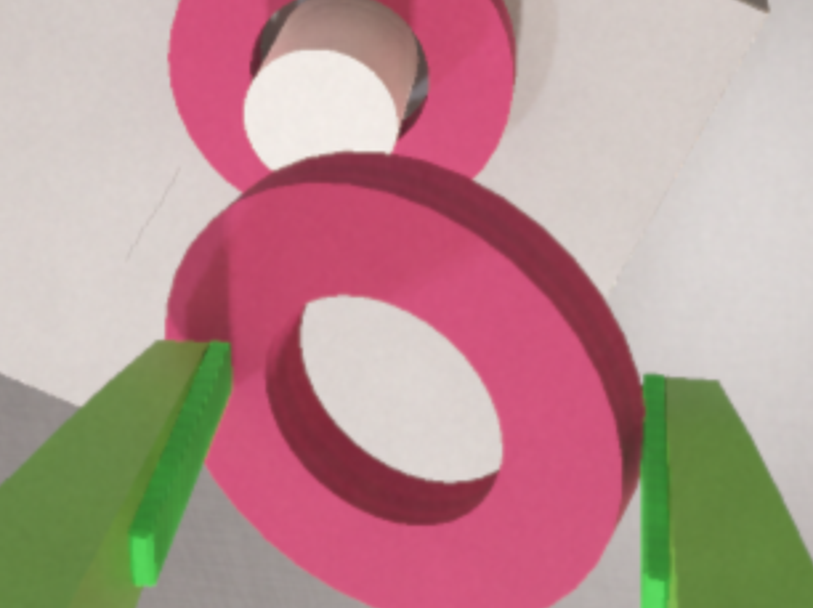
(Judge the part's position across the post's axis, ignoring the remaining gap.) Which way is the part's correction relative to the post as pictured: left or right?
Left
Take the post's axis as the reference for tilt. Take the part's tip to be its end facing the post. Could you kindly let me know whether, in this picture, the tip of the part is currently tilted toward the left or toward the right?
The tip is tilted toward the right.
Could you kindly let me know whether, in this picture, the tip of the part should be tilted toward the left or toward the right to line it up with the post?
The tip should be tilted toward the left.
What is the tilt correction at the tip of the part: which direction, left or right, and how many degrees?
Left, 18°
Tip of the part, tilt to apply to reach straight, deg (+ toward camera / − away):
-7°
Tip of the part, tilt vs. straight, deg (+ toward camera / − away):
7°
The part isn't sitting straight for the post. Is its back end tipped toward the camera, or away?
Away
